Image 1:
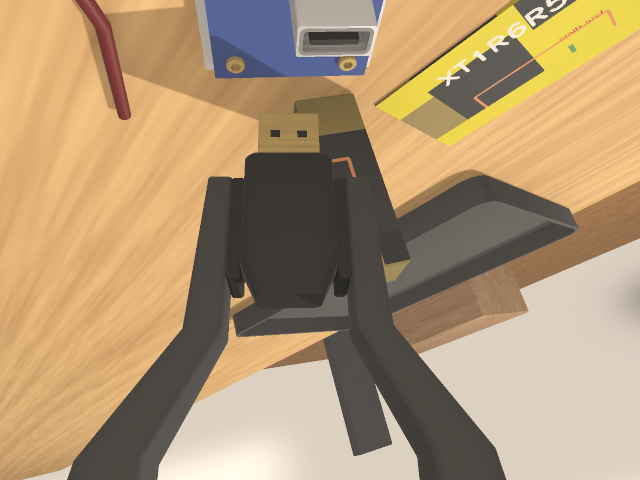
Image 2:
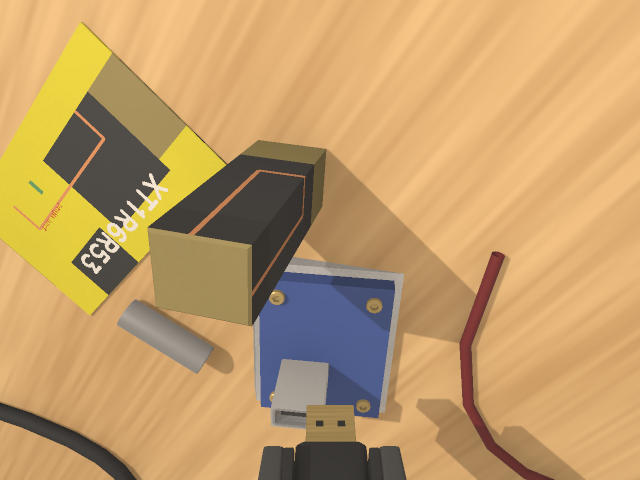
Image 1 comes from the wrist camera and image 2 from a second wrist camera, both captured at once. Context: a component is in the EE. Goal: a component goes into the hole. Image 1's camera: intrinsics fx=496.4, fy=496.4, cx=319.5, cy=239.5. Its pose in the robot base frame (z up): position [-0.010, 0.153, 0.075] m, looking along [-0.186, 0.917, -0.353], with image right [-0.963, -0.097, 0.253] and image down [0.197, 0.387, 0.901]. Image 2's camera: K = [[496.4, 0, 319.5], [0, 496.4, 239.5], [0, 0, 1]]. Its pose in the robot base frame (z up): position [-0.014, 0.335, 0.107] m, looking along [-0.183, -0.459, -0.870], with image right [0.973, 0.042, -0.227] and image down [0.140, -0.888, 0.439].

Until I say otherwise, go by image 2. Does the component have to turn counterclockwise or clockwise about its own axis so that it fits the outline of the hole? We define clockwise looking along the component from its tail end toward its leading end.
Clockwise
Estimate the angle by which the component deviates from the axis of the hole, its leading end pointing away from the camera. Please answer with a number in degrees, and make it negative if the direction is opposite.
-6
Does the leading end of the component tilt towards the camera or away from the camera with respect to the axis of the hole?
Towards
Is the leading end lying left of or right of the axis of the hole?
Right
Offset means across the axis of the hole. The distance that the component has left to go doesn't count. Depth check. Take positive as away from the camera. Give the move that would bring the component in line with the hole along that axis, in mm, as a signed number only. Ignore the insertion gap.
+14
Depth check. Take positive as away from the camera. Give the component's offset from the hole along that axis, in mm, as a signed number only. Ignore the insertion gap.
-14
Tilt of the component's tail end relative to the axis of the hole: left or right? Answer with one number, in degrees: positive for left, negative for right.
-6
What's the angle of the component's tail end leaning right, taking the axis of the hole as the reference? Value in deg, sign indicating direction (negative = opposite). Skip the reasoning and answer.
6
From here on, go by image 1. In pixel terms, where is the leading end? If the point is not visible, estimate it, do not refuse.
(288, 119)
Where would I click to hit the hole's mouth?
(335, 41)
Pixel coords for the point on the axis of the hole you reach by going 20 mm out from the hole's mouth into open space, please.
(350, 129)
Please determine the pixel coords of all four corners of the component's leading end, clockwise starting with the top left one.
(258, 111), (318, 112), (317, 127), (260, 127)
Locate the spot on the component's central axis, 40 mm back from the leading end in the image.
(289, 299)
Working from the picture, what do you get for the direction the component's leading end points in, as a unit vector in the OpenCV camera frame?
[-0.03, -0.87, 0.48]
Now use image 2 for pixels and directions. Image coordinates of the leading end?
(330, 409)
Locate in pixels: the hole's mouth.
(297, 419)
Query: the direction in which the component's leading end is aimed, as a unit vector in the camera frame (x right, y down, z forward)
[0.00, -0.55, 0.83]
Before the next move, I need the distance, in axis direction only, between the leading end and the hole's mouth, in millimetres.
8 mm
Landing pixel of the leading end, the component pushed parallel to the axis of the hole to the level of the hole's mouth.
(332, 387)
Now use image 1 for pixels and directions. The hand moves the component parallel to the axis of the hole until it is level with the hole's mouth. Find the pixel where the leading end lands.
(285, 88)
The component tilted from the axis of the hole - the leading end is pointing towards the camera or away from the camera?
Away
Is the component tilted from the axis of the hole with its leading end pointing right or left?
Right
